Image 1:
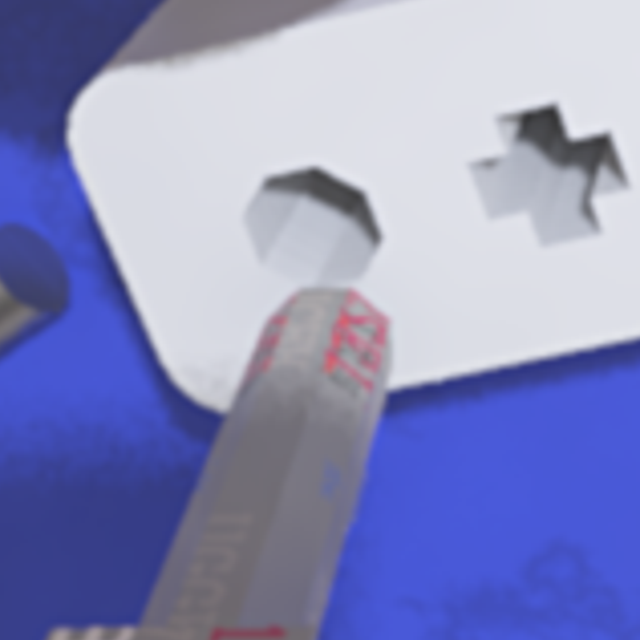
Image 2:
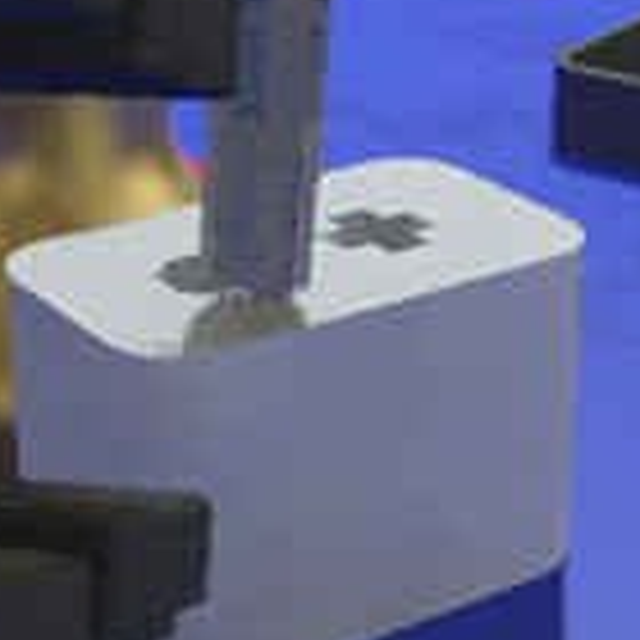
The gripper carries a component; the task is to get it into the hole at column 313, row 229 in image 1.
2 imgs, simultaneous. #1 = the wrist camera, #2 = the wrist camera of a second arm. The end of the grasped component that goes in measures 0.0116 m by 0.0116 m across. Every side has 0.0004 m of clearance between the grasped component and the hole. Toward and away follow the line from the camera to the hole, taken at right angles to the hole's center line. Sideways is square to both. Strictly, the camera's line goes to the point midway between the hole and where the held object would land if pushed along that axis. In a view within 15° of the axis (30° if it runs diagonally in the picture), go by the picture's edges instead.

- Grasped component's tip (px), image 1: [329, 342]
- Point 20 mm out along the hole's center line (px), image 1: [248, 343]
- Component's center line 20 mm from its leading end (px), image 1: [288, 462]
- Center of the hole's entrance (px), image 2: [213, 273]
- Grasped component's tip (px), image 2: [253, 281]
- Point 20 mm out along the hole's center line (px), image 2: [209, 105]
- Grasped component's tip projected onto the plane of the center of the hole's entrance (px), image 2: [253, 306]
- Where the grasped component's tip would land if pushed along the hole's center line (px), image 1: [338, 326]
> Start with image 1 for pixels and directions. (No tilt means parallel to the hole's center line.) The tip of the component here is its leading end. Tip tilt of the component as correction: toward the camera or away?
As correction, the tip should be tilted 4° toward the camera.
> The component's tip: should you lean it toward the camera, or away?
toward
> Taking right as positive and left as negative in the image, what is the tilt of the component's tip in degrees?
-4°
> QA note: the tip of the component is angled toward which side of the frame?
Left
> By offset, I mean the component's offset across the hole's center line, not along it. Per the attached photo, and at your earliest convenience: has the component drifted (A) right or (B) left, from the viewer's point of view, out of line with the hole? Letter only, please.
A
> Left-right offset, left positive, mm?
-6 mm
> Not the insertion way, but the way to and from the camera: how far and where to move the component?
8 mm closer to the camera
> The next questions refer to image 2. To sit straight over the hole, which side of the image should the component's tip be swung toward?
Right
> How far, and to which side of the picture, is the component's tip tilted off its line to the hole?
4° to the left
